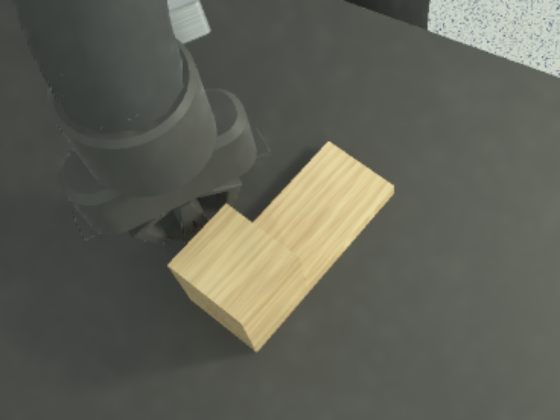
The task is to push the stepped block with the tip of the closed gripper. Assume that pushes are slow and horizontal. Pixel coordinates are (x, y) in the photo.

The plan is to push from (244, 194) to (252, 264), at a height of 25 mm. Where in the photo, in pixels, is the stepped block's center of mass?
(262, 262)

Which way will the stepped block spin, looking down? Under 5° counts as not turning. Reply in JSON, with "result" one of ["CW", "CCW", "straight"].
{"result": "CCW"}
